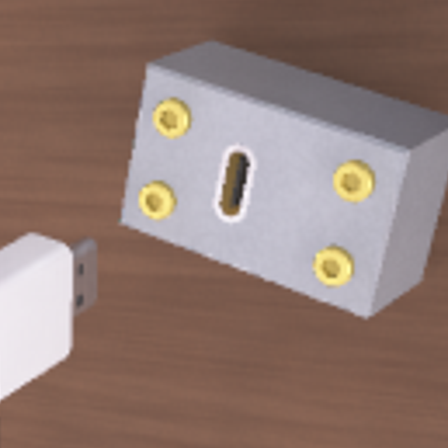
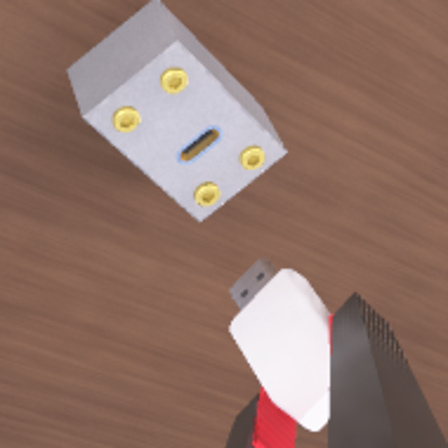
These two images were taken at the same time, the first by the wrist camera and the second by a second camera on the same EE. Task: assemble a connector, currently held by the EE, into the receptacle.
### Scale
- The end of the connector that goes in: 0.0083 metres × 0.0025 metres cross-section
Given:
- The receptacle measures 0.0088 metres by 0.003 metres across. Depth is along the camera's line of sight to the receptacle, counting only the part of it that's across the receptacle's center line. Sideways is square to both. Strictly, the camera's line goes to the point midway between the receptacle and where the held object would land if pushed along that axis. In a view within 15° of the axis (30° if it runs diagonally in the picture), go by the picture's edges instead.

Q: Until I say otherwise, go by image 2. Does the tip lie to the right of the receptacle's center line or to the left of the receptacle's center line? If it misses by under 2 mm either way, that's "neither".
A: neither

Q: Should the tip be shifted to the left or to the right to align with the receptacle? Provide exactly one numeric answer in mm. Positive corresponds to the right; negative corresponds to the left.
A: 2

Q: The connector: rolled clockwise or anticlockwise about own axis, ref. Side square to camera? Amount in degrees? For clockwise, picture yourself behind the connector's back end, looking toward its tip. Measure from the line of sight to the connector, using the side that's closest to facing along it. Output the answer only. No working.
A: Anticlockwise, 16°

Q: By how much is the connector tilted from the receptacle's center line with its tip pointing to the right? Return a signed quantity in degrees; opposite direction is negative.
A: -7

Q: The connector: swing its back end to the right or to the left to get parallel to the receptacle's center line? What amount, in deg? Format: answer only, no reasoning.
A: Left, 7°

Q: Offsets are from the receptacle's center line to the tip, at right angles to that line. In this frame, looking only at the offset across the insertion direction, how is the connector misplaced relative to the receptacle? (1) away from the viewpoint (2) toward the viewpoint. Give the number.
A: 2

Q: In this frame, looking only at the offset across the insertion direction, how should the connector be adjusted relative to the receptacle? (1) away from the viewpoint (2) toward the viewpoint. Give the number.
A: 1

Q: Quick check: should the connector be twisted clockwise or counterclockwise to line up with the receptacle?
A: clockwise

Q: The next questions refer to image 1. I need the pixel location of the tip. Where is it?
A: [88, 271]

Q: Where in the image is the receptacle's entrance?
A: [234, 184]

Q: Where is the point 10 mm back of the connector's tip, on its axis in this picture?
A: [33, 304]

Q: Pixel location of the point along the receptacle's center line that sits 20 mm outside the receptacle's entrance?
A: [154, 224]

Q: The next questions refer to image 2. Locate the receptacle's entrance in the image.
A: [199, 145]

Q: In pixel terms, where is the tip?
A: [248, 275]

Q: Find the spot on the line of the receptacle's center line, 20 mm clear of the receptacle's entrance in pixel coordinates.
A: [229, 209]

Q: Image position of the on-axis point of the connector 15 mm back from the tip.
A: [288, 336]

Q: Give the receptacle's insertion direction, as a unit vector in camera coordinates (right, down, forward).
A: [-0.32, -0.45, 0.83]

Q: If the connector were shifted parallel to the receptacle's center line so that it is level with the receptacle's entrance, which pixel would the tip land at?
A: [187, 139]

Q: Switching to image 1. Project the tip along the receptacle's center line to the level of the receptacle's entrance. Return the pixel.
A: [255, 185]
